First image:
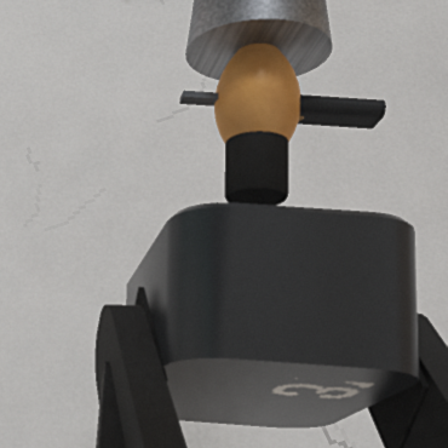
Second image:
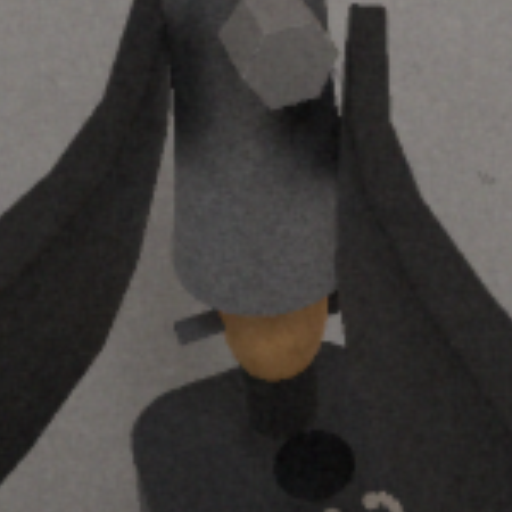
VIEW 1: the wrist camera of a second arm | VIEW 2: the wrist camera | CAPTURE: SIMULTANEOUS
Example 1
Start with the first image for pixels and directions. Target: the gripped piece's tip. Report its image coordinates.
(256, 198)
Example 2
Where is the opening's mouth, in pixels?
(278, 265)
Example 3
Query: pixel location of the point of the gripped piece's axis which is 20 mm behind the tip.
(257, 40)
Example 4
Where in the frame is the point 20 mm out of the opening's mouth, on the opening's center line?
(278, 102)
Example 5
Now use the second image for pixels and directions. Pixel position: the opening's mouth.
(314, 464)
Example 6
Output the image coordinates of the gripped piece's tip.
(282, 408)
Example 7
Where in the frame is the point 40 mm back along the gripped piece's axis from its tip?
(247, 30)
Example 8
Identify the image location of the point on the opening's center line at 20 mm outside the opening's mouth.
(298, 292)
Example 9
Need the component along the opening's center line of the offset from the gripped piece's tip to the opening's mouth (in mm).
8 mm
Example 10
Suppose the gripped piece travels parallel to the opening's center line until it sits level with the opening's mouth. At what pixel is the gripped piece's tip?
(289, 474)
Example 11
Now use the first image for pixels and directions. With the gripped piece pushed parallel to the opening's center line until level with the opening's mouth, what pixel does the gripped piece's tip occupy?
(255, 263)
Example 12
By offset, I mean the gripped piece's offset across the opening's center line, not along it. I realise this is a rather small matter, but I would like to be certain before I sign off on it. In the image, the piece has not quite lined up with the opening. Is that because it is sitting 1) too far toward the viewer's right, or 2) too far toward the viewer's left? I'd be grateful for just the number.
2
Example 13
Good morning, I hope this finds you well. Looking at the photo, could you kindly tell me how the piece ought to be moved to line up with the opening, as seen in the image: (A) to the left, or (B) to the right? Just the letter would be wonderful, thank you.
B
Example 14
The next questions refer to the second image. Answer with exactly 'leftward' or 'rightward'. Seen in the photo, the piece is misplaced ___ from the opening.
leftward
